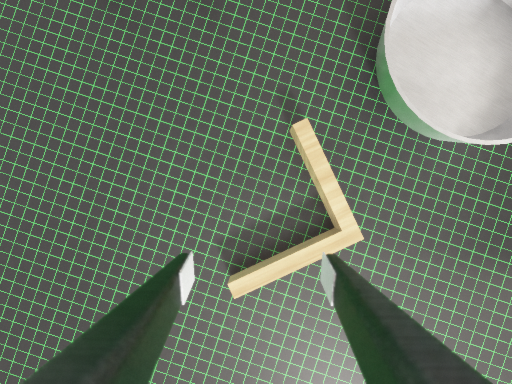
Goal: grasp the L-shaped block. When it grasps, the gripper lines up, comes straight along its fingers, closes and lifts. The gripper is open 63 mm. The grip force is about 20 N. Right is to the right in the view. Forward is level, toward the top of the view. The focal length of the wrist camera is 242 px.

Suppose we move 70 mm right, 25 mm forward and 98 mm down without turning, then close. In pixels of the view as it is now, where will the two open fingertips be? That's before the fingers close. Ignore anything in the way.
(300, 205) and (371, 205)

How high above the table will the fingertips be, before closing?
11 mm

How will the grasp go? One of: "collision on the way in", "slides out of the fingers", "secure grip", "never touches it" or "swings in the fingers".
secure grip
